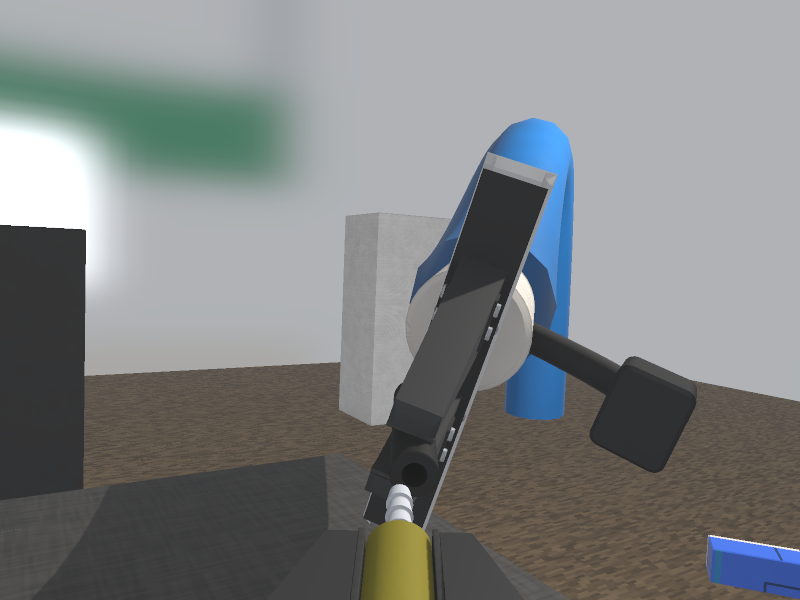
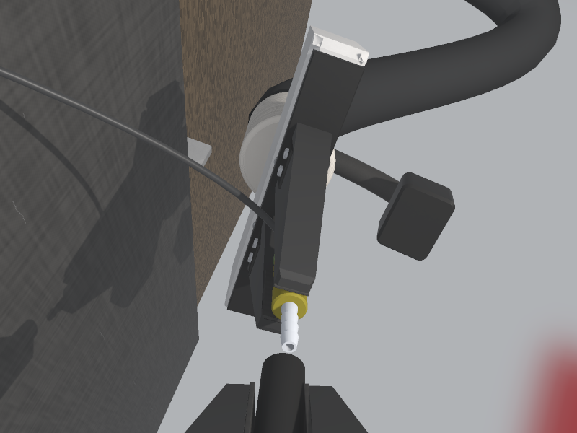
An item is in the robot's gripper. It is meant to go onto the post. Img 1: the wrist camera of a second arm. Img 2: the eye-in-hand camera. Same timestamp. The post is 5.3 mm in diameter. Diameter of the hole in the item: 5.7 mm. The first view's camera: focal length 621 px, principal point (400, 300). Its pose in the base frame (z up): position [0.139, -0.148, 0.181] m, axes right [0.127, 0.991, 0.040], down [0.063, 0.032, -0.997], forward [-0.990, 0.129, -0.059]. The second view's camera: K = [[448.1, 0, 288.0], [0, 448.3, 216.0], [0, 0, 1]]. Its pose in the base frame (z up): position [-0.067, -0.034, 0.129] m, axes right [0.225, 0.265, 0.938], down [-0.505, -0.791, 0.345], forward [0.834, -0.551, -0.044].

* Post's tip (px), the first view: (399, 493)
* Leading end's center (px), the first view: (414, 475)
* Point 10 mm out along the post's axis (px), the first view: (400, 467)
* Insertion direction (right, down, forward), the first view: [-0.01, 0.25, -0.97]
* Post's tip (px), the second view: (289, 347)
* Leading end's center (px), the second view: (283, 368)
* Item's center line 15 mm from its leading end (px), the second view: (279, 418)
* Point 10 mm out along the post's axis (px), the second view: (289, 374)
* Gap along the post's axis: 0.0114 m
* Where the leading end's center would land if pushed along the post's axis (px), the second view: (284, 336)
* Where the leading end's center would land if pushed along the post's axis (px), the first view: (415, 505)

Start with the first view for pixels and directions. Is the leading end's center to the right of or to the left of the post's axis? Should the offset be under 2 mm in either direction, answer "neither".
Right

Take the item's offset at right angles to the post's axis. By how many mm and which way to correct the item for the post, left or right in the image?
3.0 mm left

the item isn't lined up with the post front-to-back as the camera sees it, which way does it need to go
forward, toward the camera

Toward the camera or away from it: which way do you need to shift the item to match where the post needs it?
Toward

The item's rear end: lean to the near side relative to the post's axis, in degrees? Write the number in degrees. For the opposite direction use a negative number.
-3
